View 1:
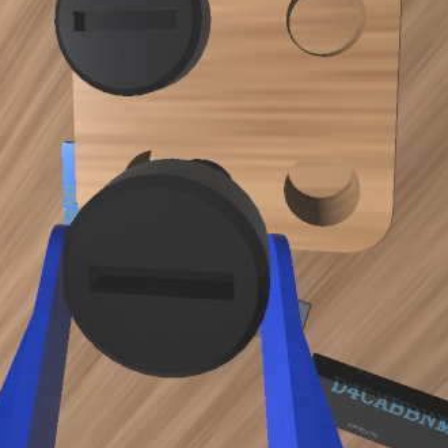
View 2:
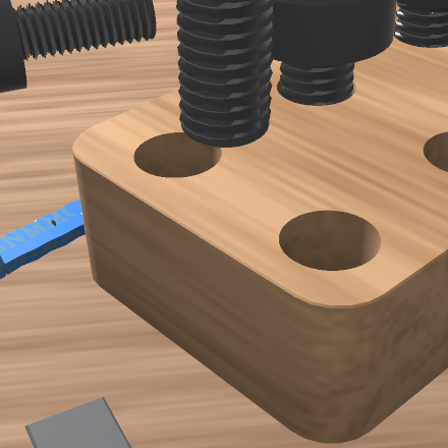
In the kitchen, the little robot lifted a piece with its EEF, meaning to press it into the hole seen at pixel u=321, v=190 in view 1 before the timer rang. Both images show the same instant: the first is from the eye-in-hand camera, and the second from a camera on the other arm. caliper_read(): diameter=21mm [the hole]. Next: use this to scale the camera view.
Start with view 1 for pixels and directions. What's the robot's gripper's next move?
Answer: Tilt the piece's rear end 3 degrees left, pivoting on its tip. Shift the piece 32.4 mm right. Then guide it straight in.
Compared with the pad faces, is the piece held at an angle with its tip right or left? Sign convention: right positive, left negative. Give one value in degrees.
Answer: 9
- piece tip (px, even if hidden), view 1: (201, 193)
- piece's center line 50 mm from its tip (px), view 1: (173, 251)
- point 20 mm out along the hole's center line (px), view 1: (323, 208)
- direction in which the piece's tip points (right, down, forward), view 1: [0.21, -0.15, 0.97]
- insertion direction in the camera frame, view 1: [0.26, -0.14, 0.96]
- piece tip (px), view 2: (225, 125)
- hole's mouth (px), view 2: (329, 239)
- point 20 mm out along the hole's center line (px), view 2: (334, 155)
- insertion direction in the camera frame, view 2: [0.03, 0.78, 0.62]
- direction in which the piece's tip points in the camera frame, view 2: [0.00, 0.76, 0.65]
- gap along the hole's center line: 13.5 mm
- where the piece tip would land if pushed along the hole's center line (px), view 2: (226, 177)
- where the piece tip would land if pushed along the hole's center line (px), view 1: (208, 182)
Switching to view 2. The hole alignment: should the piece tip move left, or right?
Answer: right
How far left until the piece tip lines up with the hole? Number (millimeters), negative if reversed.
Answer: -22.3
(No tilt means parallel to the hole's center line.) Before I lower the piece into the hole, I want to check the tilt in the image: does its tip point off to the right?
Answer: No
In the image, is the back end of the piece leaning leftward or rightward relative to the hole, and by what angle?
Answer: Rightward, 2°
